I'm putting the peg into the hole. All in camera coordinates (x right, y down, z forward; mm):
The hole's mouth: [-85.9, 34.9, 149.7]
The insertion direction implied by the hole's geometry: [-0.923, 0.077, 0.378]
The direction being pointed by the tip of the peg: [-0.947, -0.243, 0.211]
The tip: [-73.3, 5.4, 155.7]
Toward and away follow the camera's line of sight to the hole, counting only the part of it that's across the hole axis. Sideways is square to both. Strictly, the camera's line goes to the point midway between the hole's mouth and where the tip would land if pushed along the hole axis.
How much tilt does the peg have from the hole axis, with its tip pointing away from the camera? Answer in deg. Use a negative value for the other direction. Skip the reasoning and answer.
-11.6
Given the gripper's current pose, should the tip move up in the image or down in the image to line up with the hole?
down
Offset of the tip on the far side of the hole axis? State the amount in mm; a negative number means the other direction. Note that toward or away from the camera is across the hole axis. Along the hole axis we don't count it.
7.8
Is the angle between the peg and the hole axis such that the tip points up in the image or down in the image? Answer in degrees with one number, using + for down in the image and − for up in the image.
-17.4
